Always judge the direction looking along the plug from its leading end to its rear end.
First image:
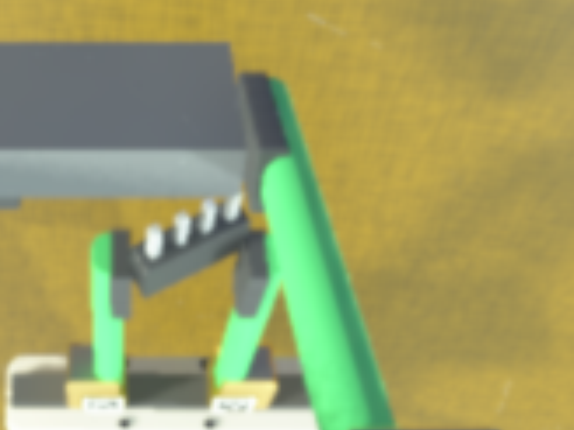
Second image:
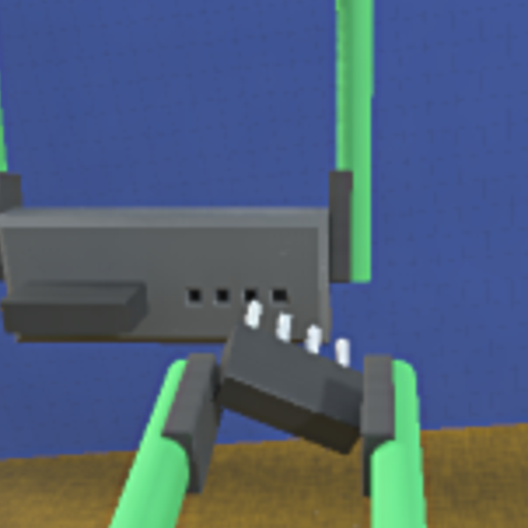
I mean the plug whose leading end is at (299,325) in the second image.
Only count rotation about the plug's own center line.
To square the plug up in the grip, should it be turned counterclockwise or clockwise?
clockwise
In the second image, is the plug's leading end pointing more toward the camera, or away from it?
away
